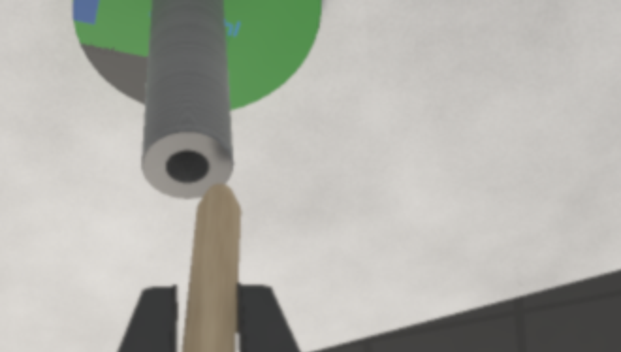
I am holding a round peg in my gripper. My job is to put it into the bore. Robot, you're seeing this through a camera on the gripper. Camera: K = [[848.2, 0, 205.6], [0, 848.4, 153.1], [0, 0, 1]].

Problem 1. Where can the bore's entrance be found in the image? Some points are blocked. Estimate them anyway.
[187, 166]
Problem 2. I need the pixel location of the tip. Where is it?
[220, 194]
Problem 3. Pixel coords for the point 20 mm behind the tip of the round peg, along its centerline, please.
[214, 272]
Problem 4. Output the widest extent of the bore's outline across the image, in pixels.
45
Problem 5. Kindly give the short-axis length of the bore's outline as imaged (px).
33
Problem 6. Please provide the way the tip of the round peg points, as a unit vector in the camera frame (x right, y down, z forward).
[0.06, -0.59, 0.80]
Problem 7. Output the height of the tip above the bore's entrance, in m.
0.0044
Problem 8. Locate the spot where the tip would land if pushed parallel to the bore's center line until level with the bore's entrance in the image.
[219, 177]
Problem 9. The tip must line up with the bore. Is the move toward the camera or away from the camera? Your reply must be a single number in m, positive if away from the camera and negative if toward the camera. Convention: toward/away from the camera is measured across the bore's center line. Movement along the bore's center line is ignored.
-0.0029
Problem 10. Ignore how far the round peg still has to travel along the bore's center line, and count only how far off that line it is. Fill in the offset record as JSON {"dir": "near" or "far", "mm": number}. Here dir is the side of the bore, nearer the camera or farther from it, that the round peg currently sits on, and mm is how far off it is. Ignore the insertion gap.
{"dir": "far", "mm": 2.9}
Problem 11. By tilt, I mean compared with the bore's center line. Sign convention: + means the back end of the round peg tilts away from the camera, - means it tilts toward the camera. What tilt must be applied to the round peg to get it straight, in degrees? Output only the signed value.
+4
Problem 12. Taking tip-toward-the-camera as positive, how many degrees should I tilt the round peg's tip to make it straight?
4 degrees
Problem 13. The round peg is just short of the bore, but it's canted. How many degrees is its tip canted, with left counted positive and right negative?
-4°
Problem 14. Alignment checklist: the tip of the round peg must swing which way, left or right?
left
